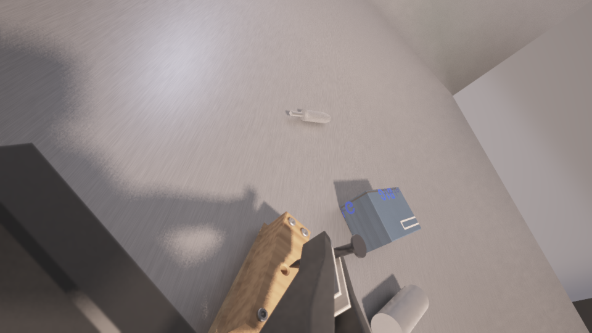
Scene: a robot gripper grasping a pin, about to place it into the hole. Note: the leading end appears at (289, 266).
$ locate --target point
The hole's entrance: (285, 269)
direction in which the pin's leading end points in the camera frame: [-0.71, 0.41, 0.57]
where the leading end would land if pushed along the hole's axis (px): (284, 269)
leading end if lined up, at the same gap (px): (289, 266)
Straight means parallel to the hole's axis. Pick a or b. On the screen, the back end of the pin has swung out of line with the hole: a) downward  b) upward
a
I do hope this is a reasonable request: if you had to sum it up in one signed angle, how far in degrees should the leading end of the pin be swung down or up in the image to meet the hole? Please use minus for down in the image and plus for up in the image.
-10°
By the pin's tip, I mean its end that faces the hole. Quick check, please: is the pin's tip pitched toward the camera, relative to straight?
No
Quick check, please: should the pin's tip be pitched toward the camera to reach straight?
Yes
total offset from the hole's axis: 0.1 mm
